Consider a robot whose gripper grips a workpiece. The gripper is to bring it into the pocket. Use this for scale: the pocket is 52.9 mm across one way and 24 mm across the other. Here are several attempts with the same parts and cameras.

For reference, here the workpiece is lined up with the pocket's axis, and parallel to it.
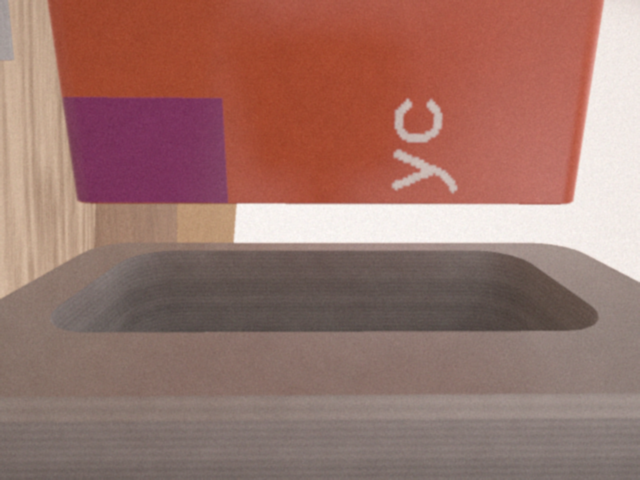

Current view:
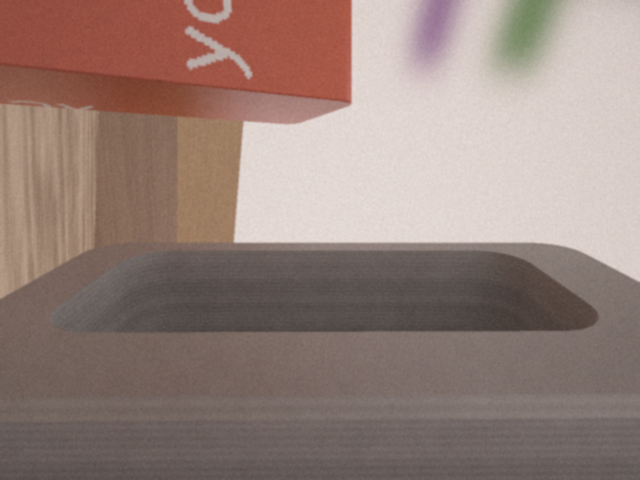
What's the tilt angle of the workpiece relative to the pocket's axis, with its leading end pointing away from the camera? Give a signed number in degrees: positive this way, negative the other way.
-9
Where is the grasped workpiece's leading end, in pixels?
(110, 97)
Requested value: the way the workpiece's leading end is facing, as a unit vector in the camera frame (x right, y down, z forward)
[0.01, 1.00, 0.10]
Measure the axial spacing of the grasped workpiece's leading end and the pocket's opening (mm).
20 mm

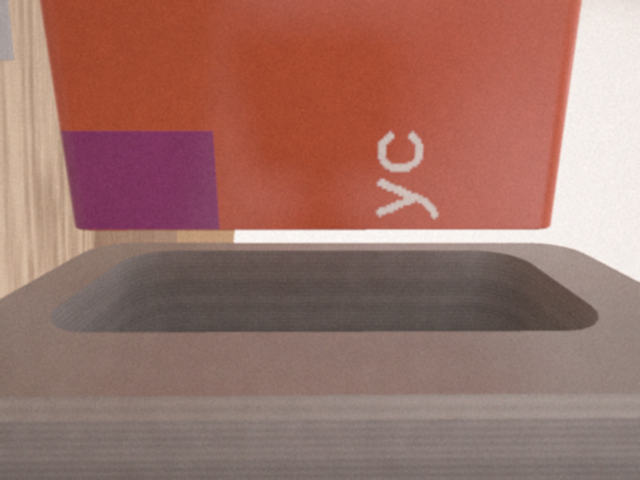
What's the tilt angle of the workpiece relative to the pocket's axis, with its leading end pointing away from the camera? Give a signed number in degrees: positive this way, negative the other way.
0
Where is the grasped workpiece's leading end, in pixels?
(316, 211)
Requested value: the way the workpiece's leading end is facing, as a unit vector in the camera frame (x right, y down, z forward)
[0.00, 0.97, 0.26]
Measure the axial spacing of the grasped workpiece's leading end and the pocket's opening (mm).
8 mm

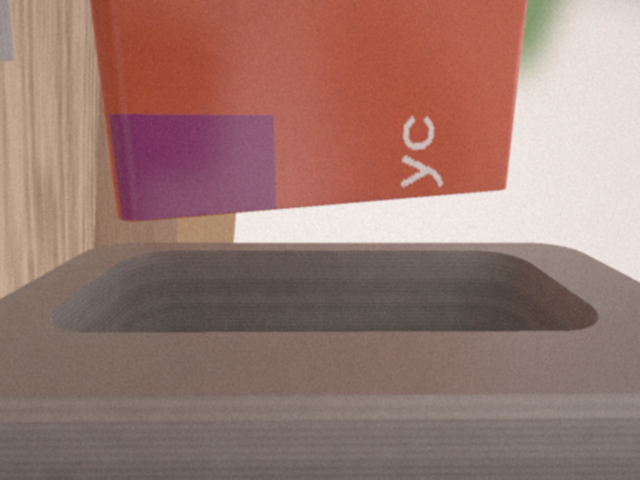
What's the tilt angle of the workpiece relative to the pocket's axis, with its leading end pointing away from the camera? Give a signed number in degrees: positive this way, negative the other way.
0
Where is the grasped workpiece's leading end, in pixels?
(323, 191)
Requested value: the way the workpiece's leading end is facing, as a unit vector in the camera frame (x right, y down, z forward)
[-0.01, 0.97, 0.26]
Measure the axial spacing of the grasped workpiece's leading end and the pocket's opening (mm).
9 mm
